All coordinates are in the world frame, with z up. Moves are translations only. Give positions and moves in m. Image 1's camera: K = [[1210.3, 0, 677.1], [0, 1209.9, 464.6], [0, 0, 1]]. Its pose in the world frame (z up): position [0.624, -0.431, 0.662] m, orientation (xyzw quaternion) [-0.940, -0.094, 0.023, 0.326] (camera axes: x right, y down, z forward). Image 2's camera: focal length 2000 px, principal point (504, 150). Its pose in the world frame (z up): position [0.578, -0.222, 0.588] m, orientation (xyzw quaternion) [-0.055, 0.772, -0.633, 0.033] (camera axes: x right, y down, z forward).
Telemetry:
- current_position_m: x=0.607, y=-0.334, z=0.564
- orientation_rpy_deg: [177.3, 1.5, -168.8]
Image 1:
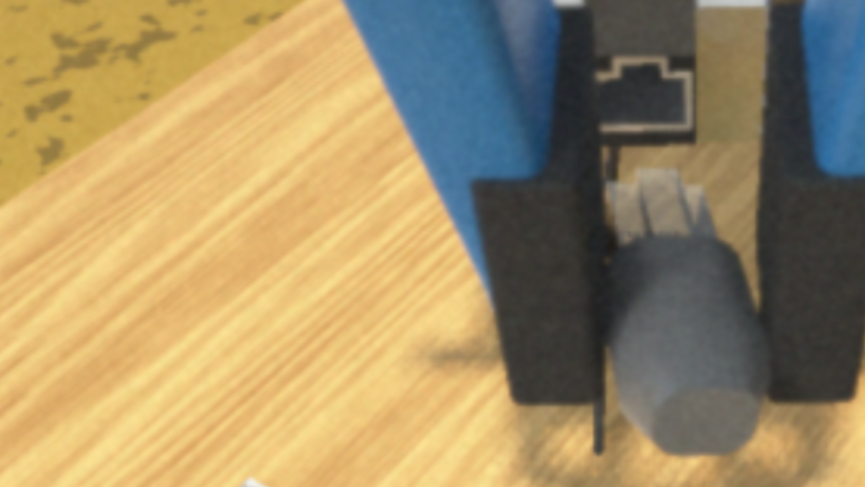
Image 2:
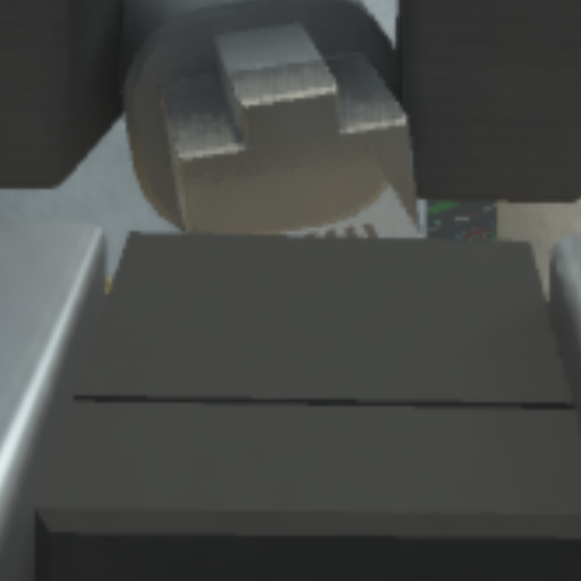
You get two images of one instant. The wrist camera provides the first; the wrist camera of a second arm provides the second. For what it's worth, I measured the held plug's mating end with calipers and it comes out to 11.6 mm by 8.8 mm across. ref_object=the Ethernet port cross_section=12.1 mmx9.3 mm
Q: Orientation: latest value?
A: [177.3, 1.5, -168.8]

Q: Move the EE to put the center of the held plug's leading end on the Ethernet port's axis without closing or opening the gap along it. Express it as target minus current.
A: x=-0.001, y=0.000, z=-0.001
